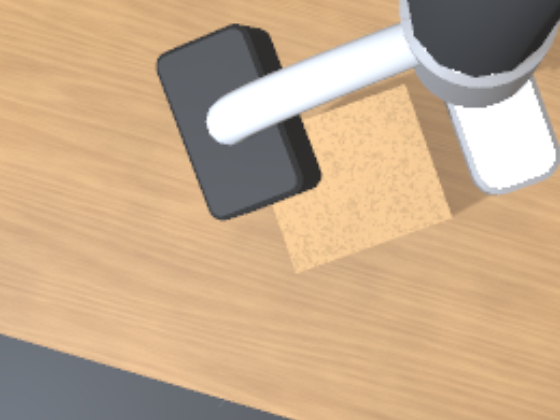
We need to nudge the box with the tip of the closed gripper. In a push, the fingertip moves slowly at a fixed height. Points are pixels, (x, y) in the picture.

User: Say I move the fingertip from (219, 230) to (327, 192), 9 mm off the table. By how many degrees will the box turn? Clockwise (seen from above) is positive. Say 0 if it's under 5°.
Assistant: 0
